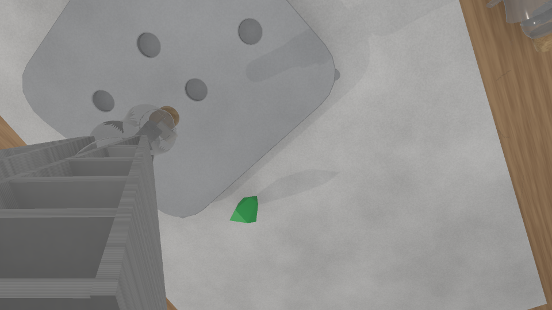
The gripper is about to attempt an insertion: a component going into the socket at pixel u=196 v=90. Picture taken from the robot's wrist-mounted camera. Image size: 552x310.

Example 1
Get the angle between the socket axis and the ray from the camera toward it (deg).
20
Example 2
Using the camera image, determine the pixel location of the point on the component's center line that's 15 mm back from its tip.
[153, 127]
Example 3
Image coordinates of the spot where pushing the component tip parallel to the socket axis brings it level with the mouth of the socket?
[182, 106]
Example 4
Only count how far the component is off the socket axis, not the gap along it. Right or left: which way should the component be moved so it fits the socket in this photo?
right
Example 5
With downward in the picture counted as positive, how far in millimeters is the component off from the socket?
+7.7 mm
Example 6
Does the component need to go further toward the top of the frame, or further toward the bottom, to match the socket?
Further toward the top
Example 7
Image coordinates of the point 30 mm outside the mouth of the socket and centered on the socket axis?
[172, 105]
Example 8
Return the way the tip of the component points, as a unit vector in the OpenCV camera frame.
[0.03, -0.38, 0.92]
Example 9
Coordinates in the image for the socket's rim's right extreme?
[207, 90]
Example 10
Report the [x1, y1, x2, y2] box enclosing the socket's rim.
[184, 78, 207, 101]
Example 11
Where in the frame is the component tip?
[168, 116]
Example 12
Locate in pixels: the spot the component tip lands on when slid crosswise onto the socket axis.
[183, 98]
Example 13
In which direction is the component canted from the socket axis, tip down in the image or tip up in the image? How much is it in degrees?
0°
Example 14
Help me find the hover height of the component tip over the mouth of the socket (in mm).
18.2
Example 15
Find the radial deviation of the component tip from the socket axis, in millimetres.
10.5
